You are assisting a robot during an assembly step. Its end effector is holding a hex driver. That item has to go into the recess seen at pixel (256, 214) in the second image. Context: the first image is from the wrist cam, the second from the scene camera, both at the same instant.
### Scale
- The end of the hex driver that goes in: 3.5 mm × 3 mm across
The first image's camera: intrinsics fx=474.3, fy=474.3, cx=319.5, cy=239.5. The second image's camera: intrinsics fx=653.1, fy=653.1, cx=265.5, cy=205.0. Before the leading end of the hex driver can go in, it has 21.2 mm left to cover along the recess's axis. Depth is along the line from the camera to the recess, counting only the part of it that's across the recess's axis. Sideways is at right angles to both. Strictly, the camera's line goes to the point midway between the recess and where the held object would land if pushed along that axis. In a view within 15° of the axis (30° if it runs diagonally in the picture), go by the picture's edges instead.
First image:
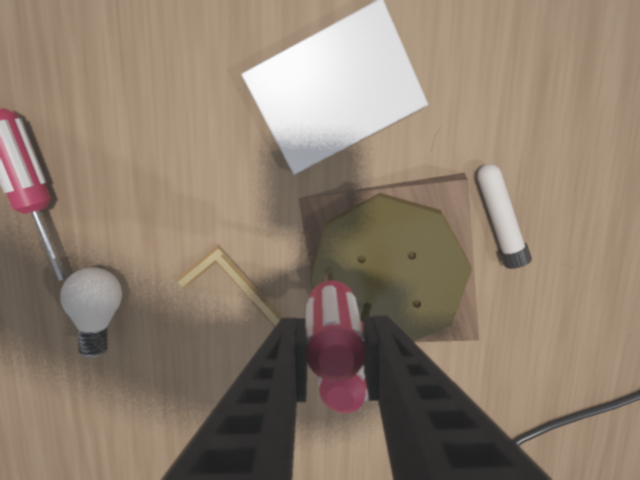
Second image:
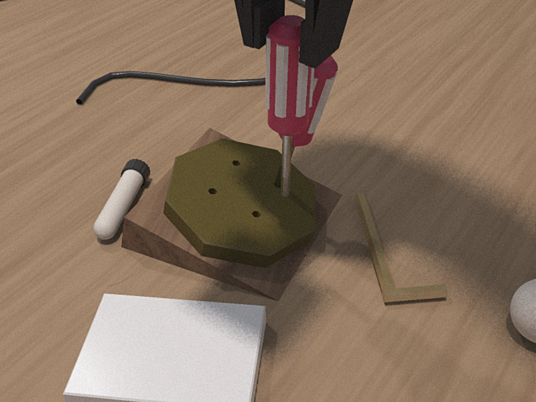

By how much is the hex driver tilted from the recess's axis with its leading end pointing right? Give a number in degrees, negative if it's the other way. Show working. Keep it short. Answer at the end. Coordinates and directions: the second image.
Leading end at (284, 194)
50 mm back along its center line: (289, 82)
If it were straight, that would be at (321, 92)
The difference has a component of 33.3 px left
At about 2.99 px/mm, that's 33.3 / 2.99 = 11.1 mm
Its back end leans asin(11.1 / 50) = 13° that way, so its leading end points right
Final answer: 13

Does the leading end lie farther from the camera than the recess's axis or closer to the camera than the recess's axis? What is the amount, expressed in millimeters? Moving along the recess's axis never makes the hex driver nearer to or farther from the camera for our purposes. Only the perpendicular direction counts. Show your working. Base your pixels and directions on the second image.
The second image: leading end at (284, 194), recess at (256, 214)
The first image: leading end at (329, 270), recess at (361, 259)
Let g be the gap along the axis, d the offset away from the second image's camera, and s the offset to the right in the second image
s ≈ 8.4 mm
In the second image it looks 10.6 mm out along the axis: 0.69 g + 0.73 d - 0.02 s = 10.6
In the first image it looks -9.8 mm across the axis (right is positive): 0.66 d - 0.75 s = -9.8
Solving: g = 21.2 mm, d = -5.3 mm
Final answer: 5.3 mm closer

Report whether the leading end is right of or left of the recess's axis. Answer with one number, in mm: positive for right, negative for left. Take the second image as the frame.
8.4

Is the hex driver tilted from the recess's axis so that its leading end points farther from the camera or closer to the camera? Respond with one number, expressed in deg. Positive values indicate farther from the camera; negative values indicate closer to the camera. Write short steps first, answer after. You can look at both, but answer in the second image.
If it were straight, the hex driver would be seen about 46° from end-on
It's seen about 49° from end-on
Its back end leans 49 - 46 = 3° farther from the camera, so its leading end points closer to the camera
Final answer: -3

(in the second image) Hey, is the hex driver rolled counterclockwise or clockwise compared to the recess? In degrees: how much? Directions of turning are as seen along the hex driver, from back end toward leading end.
Can't tell exactly from this view: somewhere between 27° clockwise and 3° counterclockwise. I'd look again from closer, or from another side.
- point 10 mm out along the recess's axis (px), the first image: (358, 267)
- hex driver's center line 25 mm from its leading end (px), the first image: (330, 292)
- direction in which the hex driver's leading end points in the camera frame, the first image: [-0.01, -0.24, 0.97]
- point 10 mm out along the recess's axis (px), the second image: (261, 198)
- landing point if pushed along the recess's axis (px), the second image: (272, 229)
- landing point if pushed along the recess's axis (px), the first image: (338, 253)
